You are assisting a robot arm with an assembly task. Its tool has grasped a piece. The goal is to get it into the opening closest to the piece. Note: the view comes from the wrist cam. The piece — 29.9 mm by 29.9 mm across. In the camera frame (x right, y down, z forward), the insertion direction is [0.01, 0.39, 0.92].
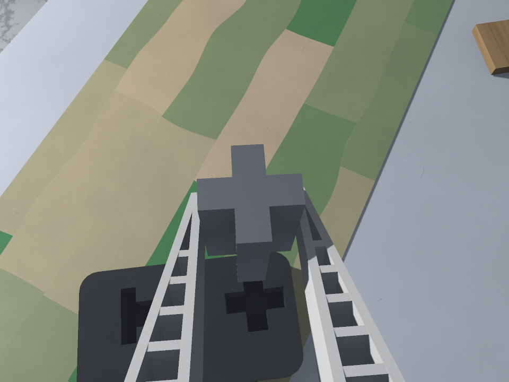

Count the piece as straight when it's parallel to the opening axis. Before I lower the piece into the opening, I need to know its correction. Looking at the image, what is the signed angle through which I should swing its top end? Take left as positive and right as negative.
2°
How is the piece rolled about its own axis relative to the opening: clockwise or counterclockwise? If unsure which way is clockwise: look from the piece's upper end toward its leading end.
Clockwise
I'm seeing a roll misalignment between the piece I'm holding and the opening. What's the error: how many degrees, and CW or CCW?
2° CW
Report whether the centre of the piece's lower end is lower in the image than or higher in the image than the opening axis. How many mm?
Higher, 6 mm
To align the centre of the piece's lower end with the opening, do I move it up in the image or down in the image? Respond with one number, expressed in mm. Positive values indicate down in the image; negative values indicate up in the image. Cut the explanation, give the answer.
6
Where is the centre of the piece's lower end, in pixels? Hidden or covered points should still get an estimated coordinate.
[248, 240]
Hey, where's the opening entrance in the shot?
[255, 300]
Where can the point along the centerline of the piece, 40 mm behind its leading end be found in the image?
[250, 197]
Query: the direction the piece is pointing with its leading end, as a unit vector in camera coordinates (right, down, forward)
[-0.03, 0.40, 0.92]
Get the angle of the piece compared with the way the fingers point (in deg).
63 degrees
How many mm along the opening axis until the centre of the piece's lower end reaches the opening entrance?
Can't tell exactly from nearly end-on: roughly 64 to 91 mm. A look from the side would help.
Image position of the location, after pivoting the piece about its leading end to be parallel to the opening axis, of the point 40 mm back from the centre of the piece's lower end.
[245, 198]
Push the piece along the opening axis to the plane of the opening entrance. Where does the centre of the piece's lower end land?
[252, 288]
